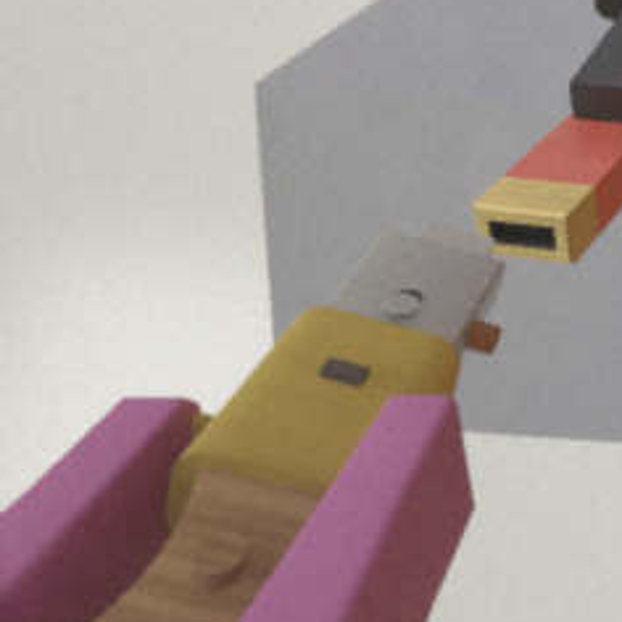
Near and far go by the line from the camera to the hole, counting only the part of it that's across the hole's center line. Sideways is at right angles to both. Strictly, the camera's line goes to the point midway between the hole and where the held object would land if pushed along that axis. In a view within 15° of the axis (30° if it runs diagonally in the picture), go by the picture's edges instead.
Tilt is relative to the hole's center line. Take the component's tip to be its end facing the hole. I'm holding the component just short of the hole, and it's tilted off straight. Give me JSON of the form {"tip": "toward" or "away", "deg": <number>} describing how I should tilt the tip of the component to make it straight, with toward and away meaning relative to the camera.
{"tip": "toward", "deg": 7}
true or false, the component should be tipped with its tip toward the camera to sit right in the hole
true
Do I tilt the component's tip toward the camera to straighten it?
Yes.
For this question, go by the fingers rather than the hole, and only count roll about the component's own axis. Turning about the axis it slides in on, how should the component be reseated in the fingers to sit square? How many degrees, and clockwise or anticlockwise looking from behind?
19 degrees anticlockwise
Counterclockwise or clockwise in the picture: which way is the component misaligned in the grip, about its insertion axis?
clockwise
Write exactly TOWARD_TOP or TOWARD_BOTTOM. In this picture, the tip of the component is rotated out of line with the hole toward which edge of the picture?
TOWARD_TOP
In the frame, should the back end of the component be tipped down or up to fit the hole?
up
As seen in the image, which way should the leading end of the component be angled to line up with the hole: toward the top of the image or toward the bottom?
bottom
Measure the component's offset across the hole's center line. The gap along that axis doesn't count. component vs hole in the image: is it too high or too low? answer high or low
high
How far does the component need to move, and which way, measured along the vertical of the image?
4.7 mm toward the bottom
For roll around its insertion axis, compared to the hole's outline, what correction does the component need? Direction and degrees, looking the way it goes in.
Counterclockwise 19°
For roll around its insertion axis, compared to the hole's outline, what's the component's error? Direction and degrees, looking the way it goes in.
Clockwise 19°
